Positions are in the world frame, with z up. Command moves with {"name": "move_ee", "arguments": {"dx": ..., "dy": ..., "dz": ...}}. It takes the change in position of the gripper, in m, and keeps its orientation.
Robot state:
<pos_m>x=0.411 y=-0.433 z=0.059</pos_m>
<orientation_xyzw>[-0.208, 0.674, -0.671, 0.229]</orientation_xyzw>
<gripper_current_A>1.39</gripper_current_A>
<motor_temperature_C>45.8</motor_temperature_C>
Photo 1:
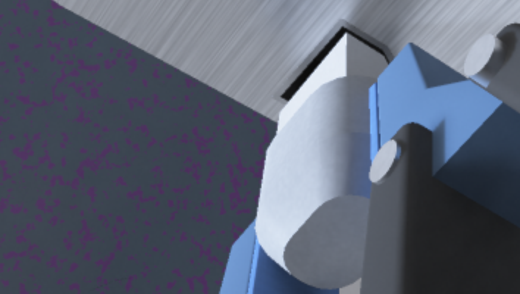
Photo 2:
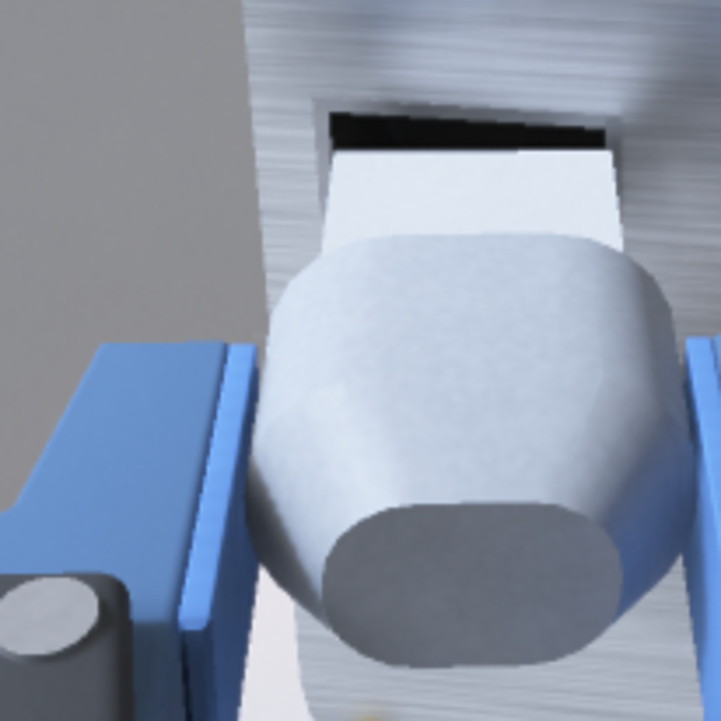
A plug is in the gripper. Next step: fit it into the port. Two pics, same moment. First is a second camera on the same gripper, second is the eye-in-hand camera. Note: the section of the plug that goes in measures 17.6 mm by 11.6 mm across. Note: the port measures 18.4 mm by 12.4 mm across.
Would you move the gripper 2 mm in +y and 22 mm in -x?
{"name": "move_ee", "arguments": {"dx": -0.022, "dy": 0.002, "dz": 0.000}}

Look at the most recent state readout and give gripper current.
1.39 A
